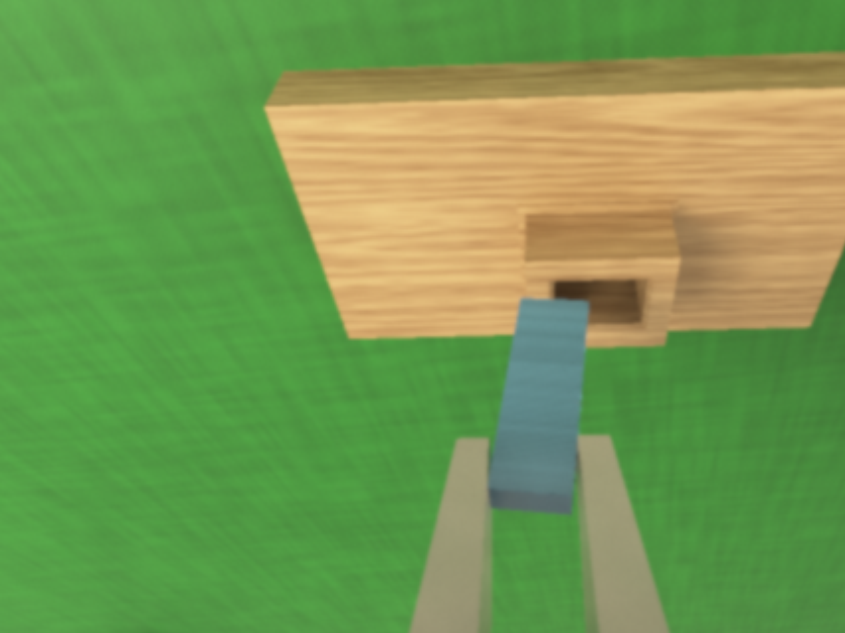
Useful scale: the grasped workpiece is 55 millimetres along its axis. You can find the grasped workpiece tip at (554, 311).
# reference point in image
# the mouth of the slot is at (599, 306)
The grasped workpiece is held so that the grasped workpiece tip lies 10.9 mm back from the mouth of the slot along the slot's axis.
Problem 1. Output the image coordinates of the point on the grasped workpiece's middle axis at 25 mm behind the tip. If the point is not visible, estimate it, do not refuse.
(544, 387)

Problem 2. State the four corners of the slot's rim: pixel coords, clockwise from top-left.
(553, 284), (648, 282), (642, 326), (554, 329)

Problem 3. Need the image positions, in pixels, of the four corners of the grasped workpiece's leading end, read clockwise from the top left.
(520, 297), (589, 301), (587, 324), (521, 320)

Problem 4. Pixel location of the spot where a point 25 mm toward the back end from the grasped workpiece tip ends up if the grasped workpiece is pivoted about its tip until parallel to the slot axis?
(556, 386)

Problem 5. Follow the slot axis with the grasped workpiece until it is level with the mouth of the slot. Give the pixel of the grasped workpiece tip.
(553, 282)

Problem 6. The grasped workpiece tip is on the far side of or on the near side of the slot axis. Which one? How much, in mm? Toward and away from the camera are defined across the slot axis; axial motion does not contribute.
near side, 9 mm

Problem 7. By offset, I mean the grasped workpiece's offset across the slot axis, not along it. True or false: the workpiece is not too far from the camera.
True

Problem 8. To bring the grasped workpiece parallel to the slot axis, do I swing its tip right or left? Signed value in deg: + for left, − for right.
6

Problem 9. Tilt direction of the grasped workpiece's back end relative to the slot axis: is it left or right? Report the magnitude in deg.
left, 6°

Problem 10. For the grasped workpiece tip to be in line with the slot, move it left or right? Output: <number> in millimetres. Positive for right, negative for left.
11

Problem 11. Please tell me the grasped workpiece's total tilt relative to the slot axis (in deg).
6°
